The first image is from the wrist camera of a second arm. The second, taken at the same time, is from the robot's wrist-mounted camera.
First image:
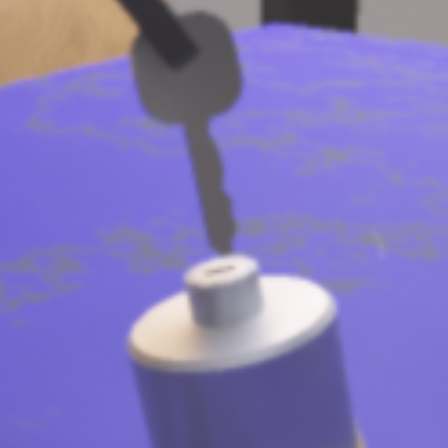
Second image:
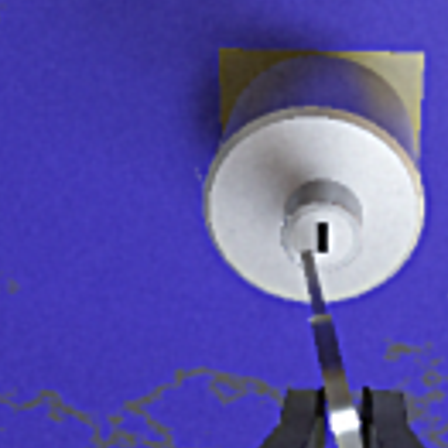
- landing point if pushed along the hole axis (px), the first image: (231,272)
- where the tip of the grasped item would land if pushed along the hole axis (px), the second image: (308,247)
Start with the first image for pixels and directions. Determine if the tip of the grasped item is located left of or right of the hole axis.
right
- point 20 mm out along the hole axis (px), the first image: (201,190)
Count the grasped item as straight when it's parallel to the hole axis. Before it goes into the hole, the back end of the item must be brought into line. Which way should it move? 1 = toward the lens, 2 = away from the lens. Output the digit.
1
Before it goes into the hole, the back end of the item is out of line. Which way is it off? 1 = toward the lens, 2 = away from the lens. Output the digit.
2
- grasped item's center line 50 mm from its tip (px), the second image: (345,423)
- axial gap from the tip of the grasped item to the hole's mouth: 4.2 mm
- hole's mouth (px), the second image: (322,237)
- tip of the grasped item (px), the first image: (227,256)
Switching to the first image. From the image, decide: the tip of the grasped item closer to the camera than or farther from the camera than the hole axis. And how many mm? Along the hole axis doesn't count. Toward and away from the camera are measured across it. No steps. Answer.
closer, 2.9 mm
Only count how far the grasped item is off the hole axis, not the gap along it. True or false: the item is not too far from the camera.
True
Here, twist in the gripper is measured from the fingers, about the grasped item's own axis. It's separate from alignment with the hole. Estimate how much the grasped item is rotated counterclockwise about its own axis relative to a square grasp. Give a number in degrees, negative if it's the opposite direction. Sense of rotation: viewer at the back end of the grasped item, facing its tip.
11
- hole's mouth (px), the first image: (219,270)
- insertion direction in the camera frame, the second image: [0.01, -0.39, 0.92]
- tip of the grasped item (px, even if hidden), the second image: (307,257)
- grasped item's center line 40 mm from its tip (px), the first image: (190,86)
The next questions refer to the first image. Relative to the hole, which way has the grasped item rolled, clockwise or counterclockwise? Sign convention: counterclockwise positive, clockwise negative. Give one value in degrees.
11
